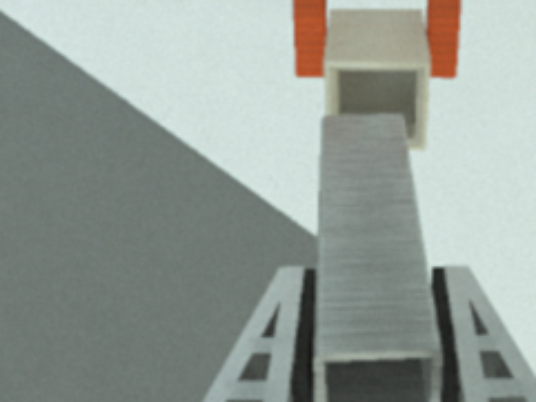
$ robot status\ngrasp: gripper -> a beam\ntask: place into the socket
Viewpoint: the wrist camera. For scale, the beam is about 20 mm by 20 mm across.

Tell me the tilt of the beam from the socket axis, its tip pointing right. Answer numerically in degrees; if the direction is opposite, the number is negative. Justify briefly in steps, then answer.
Tip at (363, 149)
50 mm back along its center line: (372, 292)
If it were straight, that would be at (361, 293)
The difference has a component of 10.2 px right
At about 5.34 px/mm, that's 10.2 / 5.34 = 1.9 mm
Its back end leans asin(1.9 / 50) = 2° that way, so its tip points left
Answer: -2

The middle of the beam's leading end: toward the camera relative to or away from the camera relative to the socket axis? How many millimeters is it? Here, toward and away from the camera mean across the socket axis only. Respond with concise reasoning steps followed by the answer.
Tip at (363, 149), socket at (376, 108)
Gap along the axis ≈ 11.9 mm
Pushed straight in, it lands at (363, 124)
Its miss has a component of 16.7 px away from the camera
Scale that way ≈ 3.35 px/mm
Offset = 16.7 / 3.35 = 5.0 mm
Answer: Away, 5.0 mm

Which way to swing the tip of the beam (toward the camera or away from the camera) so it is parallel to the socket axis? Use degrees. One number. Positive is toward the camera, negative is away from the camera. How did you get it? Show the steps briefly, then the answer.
Tip at (363, 149)
50 mm back along its center line: (372, 292)
If it were straight, that would be at (361, 293)
The difference has a component of 0.5 px toward the camera
At about 4.01 px/mm, that's 0.5 / 4.01 = 0.1 mm
Its back end leans asin(0.1 / 50) = 0° that way
Answer: 0

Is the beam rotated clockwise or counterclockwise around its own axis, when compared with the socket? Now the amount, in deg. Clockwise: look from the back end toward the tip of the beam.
Counterclockwise, 1°

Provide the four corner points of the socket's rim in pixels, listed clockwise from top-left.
(336, 72), (417, 72), (415, 141), (337, 141)

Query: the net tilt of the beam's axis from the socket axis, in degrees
2°
